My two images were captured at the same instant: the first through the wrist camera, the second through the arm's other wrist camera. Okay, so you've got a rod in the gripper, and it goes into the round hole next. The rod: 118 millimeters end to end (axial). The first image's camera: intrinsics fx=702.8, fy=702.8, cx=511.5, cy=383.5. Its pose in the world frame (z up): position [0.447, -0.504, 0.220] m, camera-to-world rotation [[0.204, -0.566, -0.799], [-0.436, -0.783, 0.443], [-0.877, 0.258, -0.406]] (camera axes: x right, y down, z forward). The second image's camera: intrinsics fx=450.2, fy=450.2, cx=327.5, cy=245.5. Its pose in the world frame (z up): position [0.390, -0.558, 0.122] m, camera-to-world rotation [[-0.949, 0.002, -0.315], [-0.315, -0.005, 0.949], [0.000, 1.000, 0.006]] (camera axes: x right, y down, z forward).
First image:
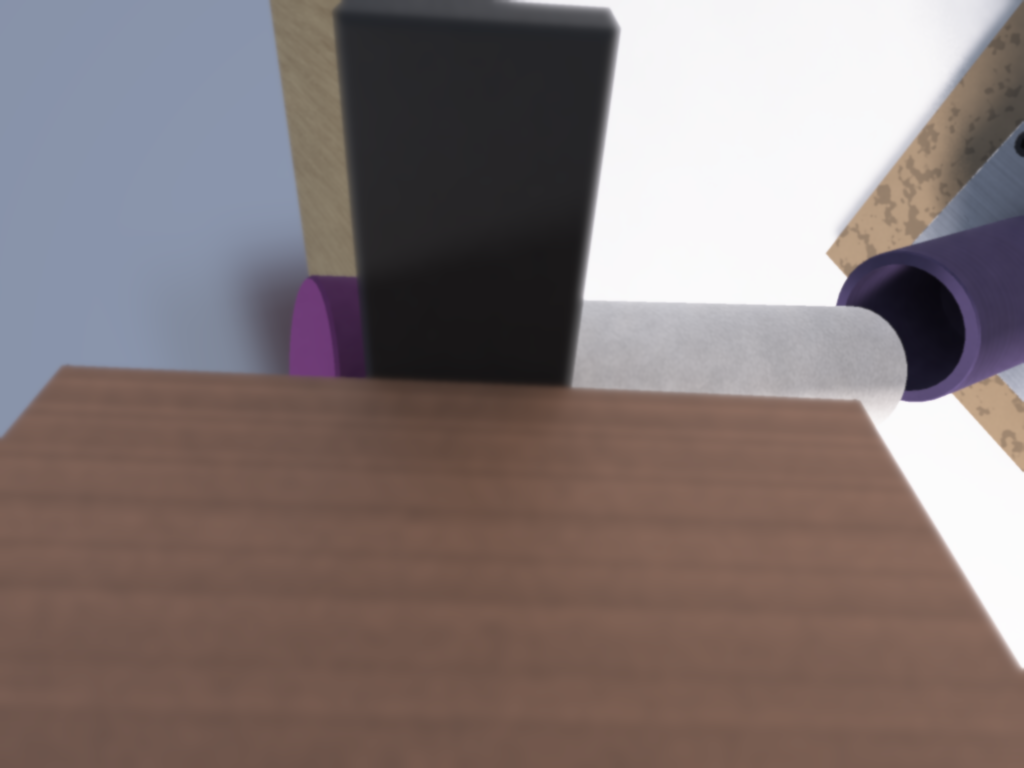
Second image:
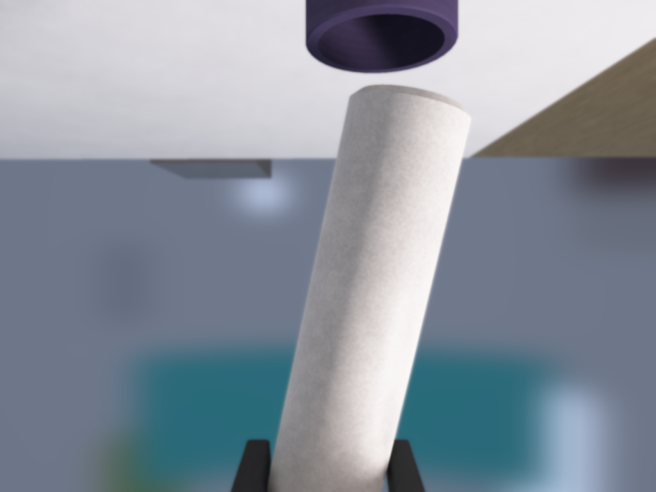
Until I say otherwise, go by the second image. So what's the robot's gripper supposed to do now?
Swing the rod's tail end 13 deg right and 4 deg towards the camera, pivoting on its tip. Shift the rod 0.0070 m left. Then push it straight in.
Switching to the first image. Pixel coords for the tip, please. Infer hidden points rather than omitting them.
(852, 370)
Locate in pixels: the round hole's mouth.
(899, 328)
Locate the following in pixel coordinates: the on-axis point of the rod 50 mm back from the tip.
(677, 376)
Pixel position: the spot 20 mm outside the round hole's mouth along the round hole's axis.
(838, 349)
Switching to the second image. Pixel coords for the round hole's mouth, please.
(380, 45)
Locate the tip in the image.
(410, 101)
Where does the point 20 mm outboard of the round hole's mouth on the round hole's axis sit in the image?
(380, 131)
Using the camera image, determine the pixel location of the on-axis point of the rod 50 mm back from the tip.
(363, 309)
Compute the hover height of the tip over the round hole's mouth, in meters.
0.0133 m
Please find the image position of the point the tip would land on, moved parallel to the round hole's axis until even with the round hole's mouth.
(410, 43)
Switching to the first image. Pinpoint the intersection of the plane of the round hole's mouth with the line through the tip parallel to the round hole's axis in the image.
(891, 355)
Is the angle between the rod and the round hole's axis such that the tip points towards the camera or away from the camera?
away
